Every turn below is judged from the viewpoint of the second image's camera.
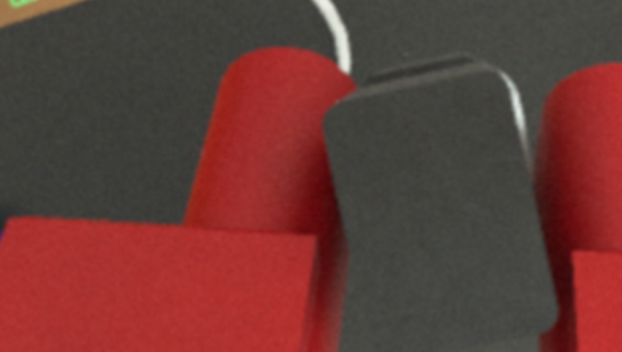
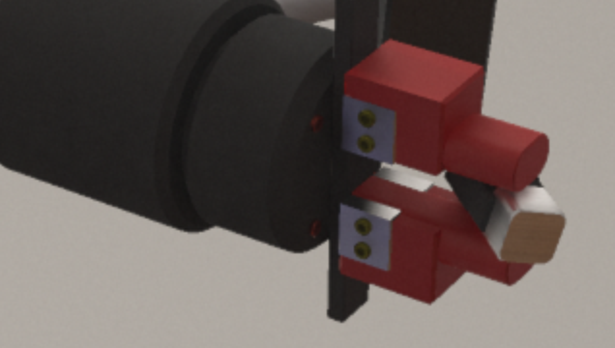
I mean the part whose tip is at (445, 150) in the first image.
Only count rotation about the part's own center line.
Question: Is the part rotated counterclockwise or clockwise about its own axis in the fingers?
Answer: clockwise
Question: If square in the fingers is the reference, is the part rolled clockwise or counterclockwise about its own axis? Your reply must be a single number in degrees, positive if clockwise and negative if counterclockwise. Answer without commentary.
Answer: 15
